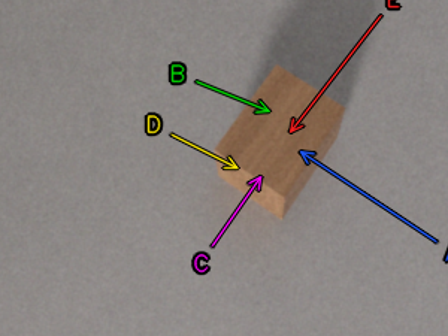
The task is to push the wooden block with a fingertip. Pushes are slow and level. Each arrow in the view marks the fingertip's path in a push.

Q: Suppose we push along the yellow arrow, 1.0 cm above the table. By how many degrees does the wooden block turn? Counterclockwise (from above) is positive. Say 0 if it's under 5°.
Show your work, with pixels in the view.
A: The push goes from (171, 134) to (237, 167).
In the view, it goes mostly right.
The center of mass is at (279, 143).
The push's line passes below the center of mass.
Pushing right, below the center of mass, turns it counterclockwise.
Answer: 43
